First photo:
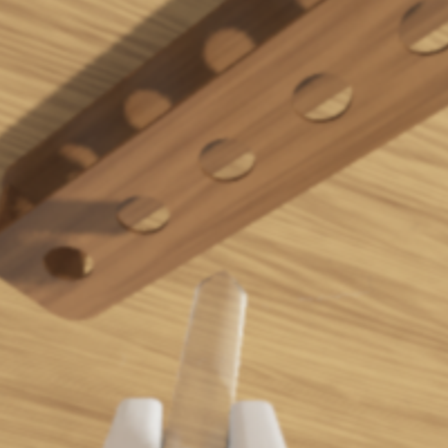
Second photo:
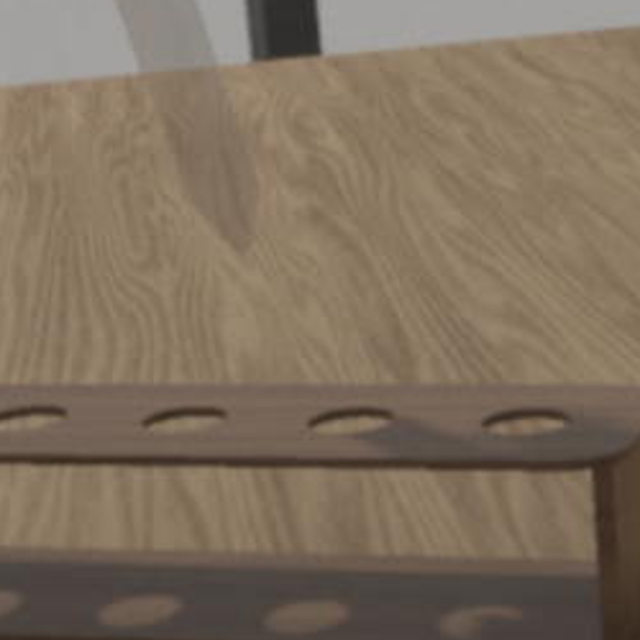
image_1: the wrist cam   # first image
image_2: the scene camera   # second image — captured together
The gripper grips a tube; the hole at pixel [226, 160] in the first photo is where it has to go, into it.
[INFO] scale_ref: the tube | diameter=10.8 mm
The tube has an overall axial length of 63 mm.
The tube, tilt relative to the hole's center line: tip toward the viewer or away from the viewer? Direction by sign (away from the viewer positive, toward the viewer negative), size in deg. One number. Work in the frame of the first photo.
+17
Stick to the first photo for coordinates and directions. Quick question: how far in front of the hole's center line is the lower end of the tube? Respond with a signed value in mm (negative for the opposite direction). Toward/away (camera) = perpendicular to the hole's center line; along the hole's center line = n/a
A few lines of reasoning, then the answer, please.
The first photo: tip at [223, 275], hole at [226, 160]
The second photo: tip at [244, 247], hole at [184, 418]
Let g be the gap along the axis, d the offset away from the first photo's camera, and s the offset to the right in the first photo
s ≈ -0.9 mm
In the first photo it looks 25.0 mm out along the axis: 0.63 g + 0.78 d = 25.0
In the second photo it looks 24.4 mm out along the axis: 0.96 g + 0.12 d + 0.24 s = 24.4
Solving: g = 24.1 mm, d = 12.6 mm
Answer: -12.6
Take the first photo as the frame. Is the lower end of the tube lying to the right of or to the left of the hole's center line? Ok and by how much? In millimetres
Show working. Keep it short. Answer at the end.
Tip at [223, 275], hole at [226, 160]
Gap along the axis ≈ 24.0 mm
Pushed straight in, it lands at [223, 202]
Its miss has a component of 3.8 px to the left
Scale that way ≈ 4.27 px/mm
Offset = 3.8 / 4.27 = 0.9 mm
Answer: 0.9 mm left
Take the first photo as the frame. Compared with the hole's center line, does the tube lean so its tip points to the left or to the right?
right
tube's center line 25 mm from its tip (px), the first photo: [213, 339]
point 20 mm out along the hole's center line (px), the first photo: [227, 220]
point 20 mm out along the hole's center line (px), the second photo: [169, 288]
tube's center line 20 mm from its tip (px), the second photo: [201, 127]
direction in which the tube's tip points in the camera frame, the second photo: [0.26, 0.83, 0.50]
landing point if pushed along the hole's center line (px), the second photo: [260, 401]
